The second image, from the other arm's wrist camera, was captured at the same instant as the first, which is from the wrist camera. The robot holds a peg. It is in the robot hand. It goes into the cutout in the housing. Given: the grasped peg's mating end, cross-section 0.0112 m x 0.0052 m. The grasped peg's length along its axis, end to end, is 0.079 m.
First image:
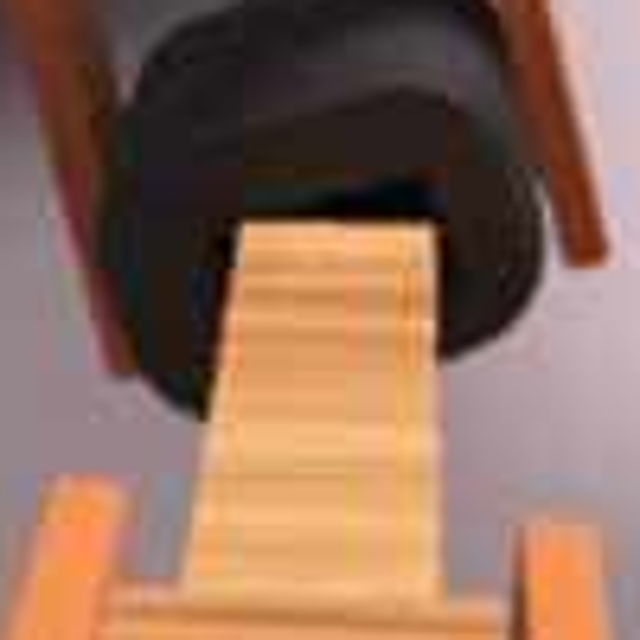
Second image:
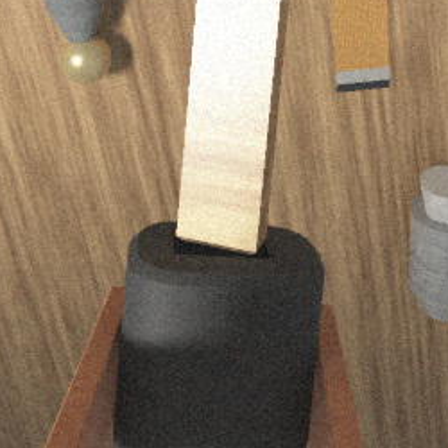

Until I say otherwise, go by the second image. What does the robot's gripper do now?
Twist the peg 21 degrees counterclockwise, as seen from its back end. Then push it straight in.
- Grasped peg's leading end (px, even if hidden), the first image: [337, 263]
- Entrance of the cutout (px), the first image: [336, 260]
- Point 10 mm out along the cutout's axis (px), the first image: [332, 328]
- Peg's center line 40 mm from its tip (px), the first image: [313, 593]
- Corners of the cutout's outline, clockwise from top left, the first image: [215, 242], [419, 173], [456, 278], [253, 347]
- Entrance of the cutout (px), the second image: [221, 243]
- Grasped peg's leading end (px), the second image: [221, 242]
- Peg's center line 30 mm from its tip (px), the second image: [241, 24]
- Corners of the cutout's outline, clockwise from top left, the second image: [174, 231], [264, 236], [270, 256], [173, 252]
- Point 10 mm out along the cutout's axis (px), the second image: [227, 172]
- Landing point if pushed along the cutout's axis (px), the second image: [221, 243]
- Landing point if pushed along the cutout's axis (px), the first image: [337, 262]

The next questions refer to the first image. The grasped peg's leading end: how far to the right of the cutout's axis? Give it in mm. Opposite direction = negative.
0.0
